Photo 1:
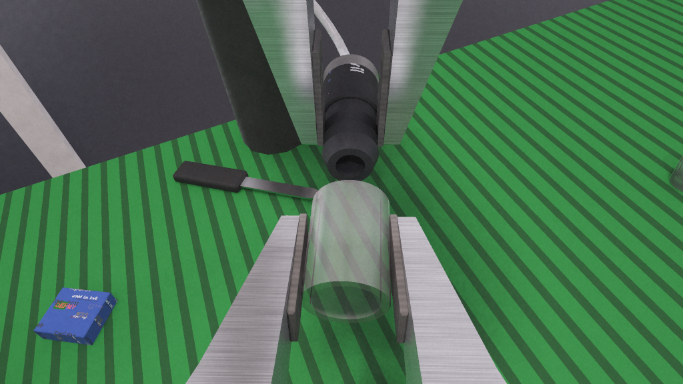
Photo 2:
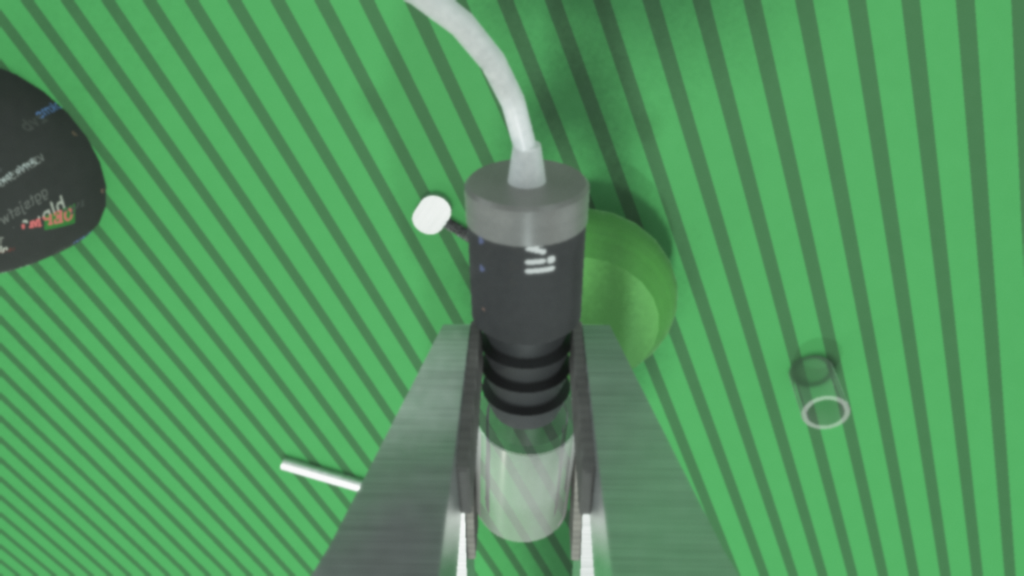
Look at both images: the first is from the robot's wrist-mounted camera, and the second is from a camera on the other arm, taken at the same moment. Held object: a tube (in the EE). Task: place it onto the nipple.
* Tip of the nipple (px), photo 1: [350, 166]
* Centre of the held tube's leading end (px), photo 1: [351, 204]
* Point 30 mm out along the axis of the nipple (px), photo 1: [349, 249]
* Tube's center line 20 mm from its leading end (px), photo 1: [347, 266]
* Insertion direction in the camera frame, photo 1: [0.02, -0.70, 0.71]
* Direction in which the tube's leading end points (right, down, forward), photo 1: [0.06, -0.76, 0.64]
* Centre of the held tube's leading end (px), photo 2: [527, 413]
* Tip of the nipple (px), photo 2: [525, 405]
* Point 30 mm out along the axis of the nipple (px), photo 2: [525, 508]
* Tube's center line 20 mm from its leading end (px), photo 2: [523, 473]
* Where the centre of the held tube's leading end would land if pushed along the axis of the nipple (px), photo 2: [527, 382]
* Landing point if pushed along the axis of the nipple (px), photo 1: [351, 183]

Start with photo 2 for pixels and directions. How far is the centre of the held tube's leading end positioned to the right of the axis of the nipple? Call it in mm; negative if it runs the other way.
0.3

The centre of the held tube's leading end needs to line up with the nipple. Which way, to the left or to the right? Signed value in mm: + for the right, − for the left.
-0.3

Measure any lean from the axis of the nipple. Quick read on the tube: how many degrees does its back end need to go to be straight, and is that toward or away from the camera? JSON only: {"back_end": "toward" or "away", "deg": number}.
{"back_end": "toward", "deg": 5}

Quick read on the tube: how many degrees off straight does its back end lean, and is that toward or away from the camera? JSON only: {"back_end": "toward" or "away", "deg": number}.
{"back_end": "away", "deg": 5}

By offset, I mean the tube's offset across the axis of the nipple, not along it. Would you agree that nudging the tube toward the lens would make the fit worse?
No

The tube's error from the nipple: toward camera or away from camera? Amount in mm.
Away from camera, 6.9 mm.

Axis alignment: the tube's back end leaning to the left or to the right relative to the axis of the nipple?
Left
